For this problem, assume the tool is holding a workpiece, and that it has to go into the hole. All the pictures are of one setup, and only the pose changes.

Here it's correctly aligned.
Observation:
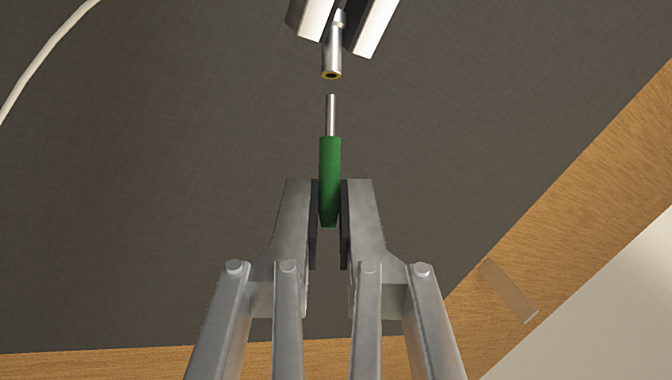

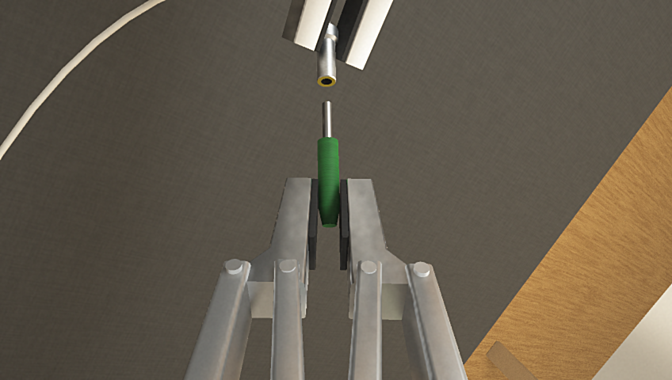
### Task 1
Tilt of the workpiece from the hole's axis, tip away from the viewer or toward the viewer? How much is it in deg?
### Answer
0°
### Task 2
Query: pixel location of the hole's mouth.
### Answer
[326, 81]
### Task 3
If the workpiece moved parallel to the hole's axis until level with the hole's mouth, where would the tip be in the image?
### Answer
[326, 81]
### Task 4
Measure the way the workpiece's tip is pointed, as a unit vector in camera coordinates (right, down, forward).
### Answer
[-0.02, -0.94, 0.34]

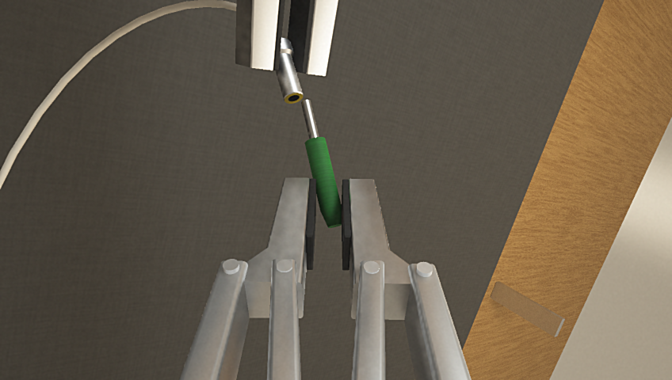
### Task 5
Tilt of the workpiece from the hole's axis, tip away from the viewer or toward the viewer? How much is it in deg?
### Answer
toward, 3°
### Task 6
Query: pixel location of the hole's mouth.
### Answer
[293, 98]
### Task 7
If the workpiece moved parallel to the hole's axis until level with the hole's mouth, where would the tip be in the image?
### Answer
[303, 95]
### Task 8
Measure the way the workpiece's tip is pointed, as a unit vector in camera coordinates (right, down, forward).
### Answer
[-0.23, -0.94, 0.24]
